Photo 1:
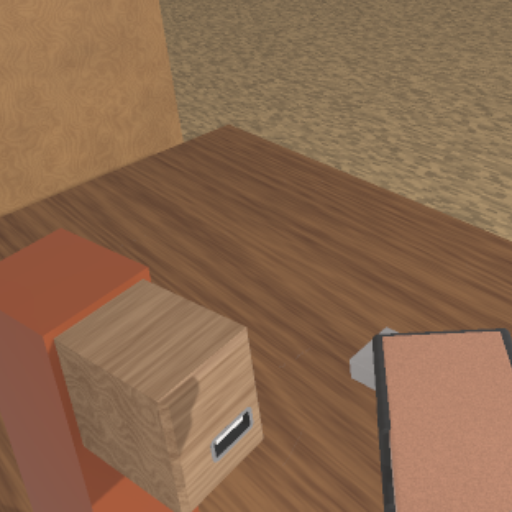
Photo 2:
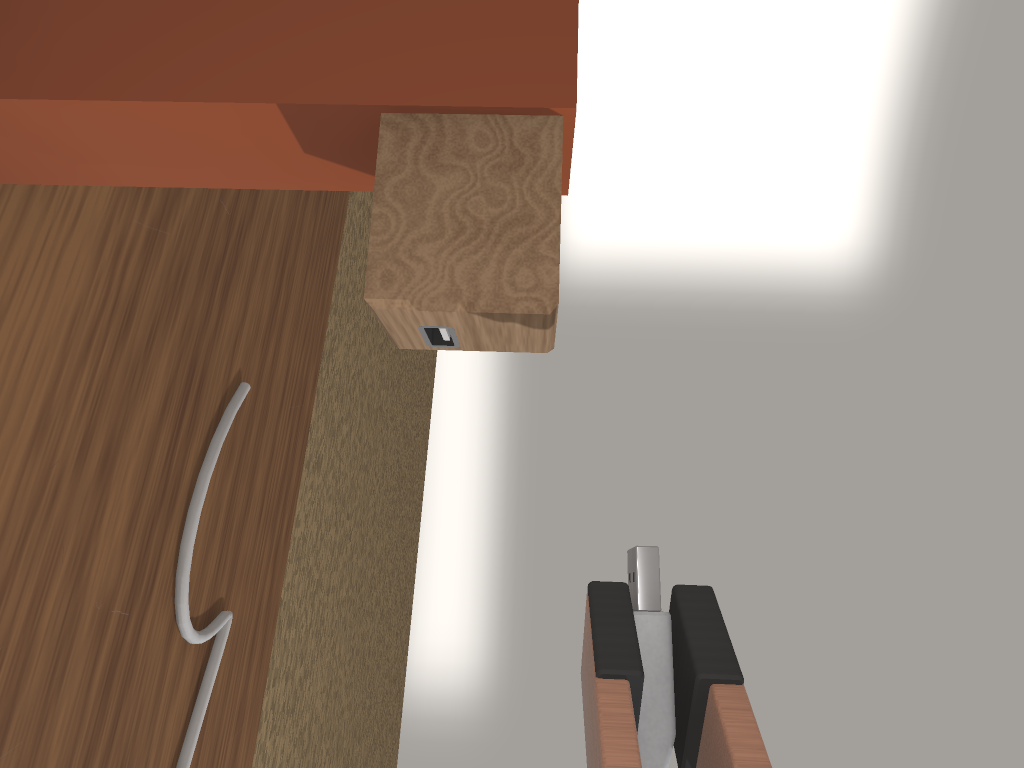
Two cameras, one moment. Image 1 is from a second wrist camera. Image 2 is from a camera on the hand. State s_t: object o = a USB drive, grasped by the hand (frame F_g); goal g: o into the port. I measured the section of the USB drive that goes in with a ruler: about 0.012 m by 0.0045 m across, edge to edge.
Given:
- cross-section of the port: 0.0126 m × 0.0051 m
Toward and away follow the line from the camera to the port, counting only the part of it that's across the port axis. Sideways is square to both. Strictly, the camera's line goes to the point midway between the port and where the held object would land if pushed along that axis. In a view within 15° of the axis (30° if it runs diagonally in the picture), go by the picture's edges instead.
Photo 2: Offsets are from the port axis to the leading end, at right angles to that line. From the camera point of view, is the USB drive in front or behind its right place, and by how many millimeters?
Behind, 3.0 mm
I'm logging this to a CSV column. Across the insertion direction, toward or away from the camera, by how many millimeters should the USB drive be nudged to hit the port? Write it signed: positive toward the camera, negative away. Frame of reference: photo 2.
3.0
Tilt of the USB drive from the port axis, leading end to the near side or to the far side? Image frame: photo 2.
far side
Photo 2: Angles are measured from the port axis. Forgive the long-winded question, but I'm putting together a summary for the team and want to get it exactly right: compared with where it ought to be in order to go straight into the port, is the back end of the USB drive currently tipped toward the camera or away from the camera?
Toward
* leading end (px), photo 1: (368, 351)
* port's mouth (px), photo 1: (232, 433)
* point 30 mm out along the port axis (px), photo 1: (328, 491)
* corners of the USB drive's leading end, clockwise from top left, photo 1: (348, 359), (386, 326), (387, 344), (350, 378)
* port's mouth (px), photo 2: (439, 337)
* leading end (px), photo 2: (642, 548)
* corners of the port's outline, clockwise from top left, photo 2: (423, 327), (448, 328), (454, 345), (432, 345)
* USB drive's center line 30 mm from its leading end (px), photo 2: (647, 712)
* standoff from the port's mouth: 41.9 mm
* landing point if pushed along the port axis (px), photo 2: (641, 346)
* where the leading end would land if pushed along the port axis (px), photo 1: (216, 285)
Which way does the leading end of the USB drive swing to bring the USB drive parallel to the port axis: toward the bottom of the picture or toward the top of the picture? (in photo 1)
down
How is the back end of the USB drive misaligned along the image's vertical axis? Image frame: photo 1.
Tilted down
